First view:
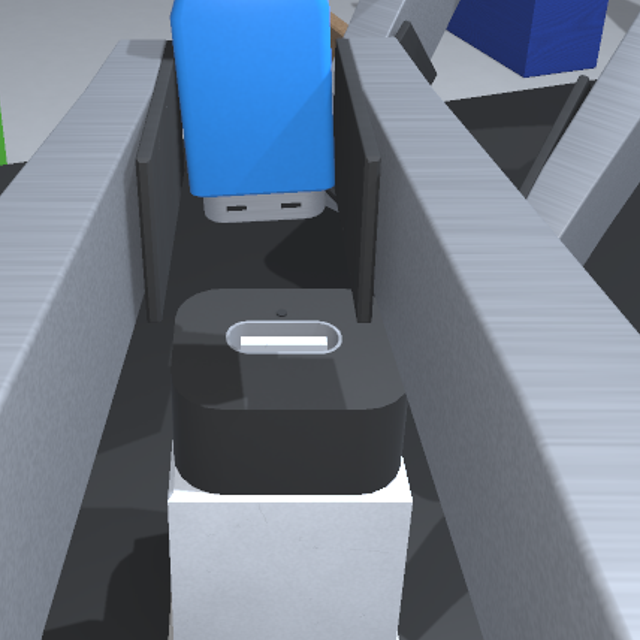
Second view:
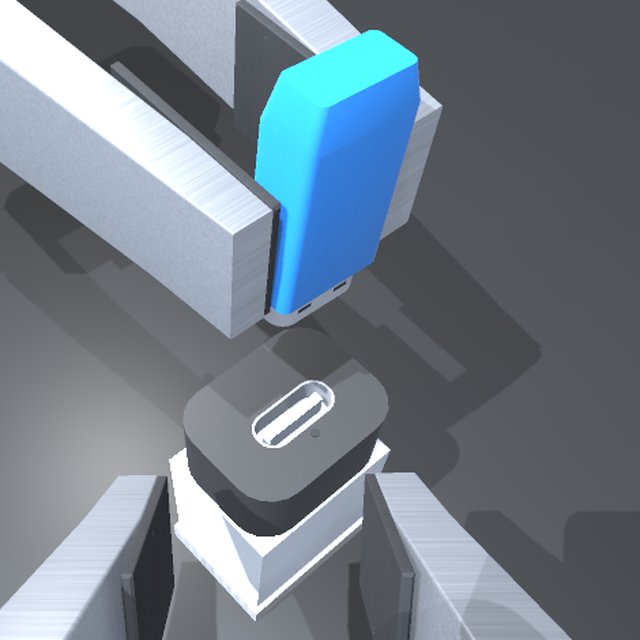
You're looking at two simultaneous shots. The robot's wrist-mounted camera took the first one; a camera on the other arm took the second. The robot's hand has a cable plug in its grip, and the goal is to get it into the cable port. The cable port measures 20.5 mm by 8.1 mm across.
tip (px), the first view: (264, 208)
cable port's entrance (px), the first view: (283, 337)
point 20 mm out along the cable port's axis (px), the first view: (286, 247)
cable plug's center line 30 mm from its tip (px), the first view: (252, 42)
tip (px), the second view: (305, 295)
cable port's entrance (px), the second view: (293, 413)
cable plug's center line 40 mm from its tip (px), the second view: (346, 84)
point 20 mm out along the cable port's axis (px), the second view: (301, 359)
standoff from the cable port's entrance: 31 mm
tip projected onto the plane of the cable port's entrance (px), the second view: (292, 389)
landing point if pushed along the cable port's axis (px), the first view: (262, 354)
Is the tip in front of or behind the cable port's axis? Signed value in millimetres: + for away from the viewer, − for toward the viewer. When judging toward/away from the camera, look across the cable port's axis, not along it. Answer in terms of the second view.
6
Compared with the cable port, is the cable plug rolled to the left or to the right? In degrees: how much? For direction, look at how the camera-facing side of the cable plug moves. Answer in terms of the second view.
left, 1°
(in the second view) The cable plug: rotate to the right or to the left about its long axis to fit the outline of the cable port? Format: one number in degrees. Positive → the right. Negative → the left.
1
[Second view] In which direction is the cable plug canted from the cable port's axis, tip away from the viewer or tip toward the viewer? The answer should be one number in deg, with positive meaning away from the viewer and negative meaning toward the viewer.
-4
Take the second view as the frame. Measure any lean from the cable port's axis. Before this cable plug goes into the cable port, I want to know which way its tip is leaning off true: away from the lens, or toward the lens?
Toward the lens
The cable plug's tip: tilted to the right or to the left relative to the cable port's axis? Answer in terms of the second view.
left
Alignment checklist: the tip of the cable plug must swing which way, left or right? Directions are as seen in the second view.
right
